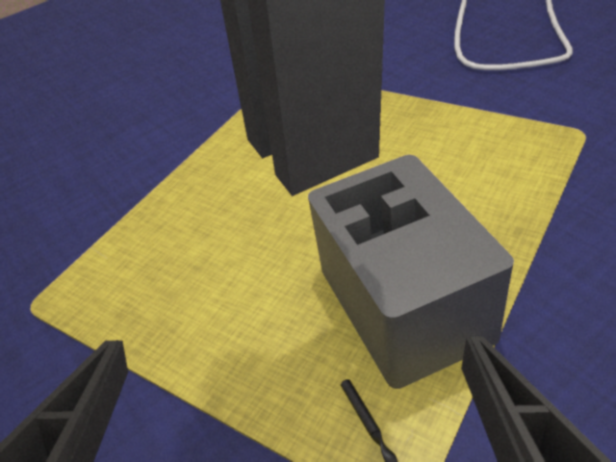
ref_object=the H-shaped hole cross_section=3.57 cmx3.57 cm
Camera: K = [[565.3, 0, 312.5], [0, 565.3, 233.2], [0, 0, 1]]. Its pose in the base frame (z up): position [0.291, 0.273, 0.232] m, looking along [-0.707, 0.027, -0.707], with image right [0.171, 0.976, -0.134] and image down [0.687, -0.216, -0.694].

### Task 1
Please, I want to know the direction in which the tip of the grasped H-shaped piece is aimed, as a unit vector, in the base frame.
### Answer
[-0.08, -0.06, -1.00]

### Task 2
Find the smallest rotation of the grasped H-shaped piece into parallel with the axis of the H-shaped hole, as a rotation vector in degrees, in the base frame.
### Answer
[3, -5, 0]

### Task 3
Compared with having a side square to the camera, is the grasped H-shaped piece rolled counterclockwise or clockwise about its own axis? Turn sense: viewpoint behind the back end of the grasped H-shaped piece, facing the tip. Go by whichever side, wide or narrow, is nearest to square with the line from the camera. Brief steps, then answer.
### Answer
Across its tip, its midline runs from [271, 168] to [349, 134]
Square to the camera, that would run from [267, 154] to [356, 147]
So it's rolled about 26° counterclockwise
Answer: counterclockwise

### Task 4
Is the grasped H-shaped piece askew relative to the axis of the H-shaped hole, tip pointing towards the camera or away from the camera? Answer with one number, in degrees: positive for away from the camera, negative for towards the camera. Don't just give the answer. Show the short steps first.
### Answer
If it were straight, the grasped H-shaped piece would be seen about 53° from end-on
It's seen about 49° from end-on
Its back end leans 53 - 49 = 4° towards the camera, so its tip points away from the camera
Answer: 4

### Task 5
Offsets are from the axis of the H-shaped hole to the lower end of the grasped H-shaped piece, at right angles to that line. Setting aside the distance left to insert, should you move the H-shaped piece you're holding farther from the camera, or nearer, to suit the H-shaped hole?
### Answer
Farther

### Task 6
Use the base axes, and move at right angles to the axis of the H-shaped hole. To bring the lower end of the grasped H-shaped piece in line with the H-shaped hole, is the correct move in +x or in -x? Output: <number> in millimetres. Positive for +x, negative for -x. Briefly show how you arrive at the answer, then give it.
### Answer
Move right ≈ 22.8 mm, along [0.14, 0.99, 0.00]
Move away from the camera ≈ 24.2 mm, along [-0.99, 0.14, 0.00]
x: 22.8 × 0.14 + 24.2 × -0.99 = -20.8 mm
Answer: -20.8

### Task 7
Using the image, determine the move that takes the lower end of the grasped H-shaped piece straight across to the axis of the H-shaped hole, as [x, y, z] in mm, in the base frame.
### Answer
[-20.8, 25.9, 0.0]

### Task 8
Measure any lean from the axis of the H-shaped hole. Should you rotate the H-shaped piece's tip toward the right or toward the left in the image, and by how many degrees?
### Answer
Toward the right, 4°

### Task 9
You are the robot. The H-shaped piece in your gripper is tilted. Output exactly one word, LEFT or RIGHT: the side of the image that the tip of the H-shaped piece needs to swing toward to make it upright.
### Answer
RIGHT

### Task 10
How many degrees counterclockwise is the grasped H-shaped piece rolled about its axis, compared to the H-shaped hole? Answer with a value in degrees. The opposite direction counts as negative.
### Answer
7
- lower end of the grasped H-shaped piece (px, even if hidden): [311, 151]
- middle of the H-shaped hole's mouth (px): [375, 205]
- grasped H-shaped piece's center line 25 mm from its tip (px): [306, 93]
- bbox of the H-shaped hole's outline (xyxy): [324, 174, 429, 241]
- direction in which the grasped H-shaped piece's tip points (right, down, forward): [0.06, 0.65, 0.76]
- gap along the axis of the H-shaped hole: 53.5 mm
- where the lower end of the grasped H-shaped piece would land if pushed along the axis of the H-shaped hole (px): [328, 250]
